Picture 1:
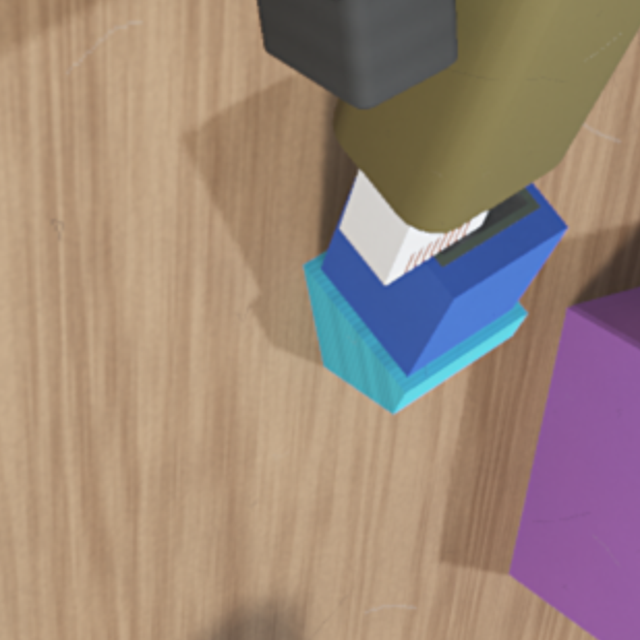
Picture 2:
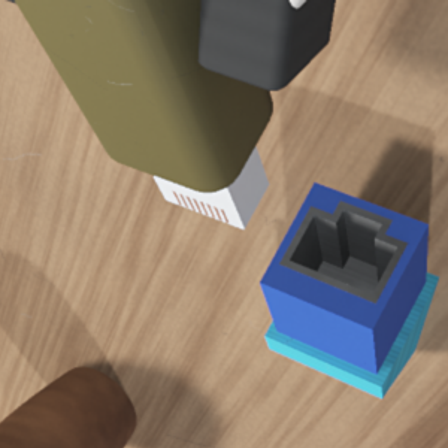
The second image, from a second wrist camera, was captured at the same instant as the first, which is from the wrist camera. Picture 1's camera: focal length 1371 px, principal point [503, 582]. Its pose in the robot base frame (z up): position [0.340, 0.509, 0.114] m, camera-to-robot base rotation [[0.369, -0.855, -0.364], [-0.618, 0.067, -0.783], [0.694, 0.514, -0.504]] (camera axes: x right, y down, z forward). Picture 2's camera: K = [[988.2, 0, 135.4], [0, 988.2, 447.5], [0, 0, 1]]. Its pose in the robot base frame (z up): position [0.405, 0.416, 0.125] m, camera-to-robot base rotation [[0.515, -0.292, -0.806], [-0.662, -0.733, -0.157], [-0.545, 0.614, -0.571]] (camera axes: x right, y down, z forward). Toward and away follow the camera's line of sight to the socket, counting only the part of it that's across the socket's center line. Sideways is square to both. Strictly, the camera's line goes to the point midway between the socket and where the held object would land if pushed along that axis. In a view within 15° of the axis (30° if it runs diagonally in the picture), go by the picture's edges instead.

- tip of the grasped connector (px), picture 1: [410, 228]
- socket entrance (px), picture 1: [465, 202]
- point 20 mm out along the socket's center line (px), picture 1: [528, 85]
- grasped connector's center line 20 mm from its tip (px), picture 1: [466, 100]
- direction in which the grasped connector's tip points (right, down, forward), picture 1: [-0.28, 0.26, 0.92]
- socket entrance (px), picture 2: [342, 253]
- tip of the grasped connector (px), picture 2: [217, 193]
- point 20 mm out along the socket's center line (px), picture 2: [331, 180]
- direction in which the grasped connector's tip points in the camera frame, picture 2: [0.30, 0.26, 0.92]
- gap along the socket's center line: 12.6 mm
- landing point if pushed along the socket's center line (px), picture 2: [233, 237]
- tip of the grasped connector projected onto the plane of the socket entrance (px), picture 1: [378, 293]

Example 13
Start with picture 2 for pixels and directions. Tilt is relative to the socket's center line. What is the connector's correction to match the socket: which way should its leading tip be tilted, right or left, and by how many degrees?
Left, 2 degrees

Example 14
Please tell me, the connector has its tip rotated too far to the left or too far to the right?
Too far to the right.

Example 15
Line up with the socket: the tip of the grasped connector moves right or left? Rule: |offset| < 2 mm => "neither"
right

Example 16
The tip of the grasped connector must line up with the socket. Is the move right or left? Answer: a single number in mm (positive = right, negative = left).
13.5

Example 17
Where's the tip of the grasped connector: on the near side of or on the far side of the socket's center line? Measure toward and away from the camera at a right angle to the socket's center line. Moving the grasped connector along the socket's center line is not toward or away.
far side

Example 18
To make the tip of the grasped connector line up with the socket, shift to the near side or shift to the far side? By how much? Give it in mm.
7.1 mm to the near side

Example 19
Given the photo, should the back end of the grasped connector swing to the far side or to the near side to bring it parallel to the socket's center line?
near side

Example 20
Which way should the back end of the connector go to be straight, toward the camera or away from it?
Toward the camera, by 2°.

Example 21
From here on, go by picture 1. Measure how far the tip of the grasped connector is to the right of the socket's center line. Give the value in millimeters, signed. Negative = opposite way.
-3.5

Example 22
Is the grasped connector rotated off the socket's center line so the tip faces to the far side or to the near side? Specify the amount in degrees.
2 deg to the far side

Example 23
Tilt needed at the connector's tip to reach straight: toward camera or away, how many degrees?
Toward, 2°
